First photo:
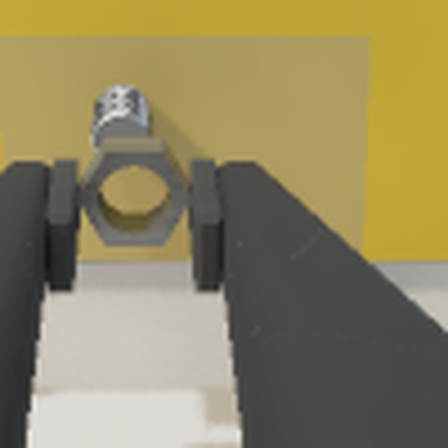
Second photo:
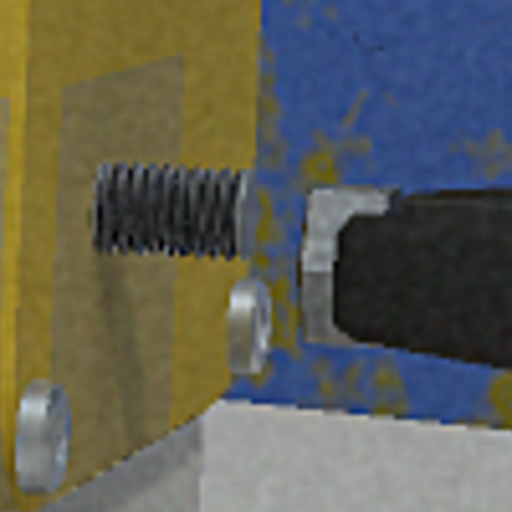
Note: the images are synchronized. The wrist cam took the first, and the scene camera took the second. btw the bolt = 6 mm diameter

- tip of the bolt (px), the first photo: (120,141)
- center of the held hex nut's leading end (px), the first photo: (134,181)
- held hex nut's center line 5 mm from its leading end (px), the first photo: (134,200)
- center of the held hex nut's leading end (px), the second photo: (311,262)
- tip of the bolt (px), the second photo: (250,215)
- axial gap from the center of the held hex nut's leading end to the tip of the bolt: 3.8 mm
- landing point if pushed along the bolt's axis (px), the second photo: (252,258)
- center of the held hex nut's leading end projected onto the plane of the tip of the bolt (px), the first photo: (134,167)
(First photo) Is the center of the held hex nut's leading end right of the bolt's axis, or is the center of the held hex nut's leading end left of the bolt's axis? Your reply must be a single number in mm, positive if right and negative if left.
+1.4
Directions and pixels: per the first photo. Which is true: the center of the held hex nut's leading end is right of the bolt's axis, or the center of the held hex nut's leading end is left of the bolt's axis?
right
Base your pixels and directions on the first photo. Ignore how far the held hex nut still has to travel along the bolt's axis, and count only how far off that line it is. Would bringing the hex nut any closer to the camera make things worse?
No
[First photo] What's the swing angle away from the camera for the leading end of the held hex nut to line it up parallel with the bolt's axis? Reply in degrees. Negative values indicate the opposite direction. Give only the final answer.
0.0
